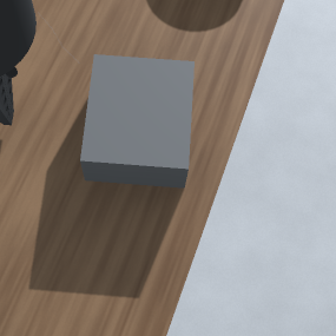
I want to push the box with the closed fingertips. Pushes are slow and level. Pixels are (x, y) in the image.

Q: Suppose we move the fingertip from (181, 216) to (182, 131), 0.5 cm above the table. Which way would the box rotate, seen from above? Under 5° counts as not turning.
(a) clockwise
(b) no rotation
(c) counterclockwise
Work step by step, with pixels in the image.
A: In the image, it goes mostly up.
The center of mass is at (139, 121). Projected to the push's height, it's at (139, 128).
The push's line passes right of the center of mass.
Pushing up, right of the center of mass, turns it counterclockwise.
Answer: c
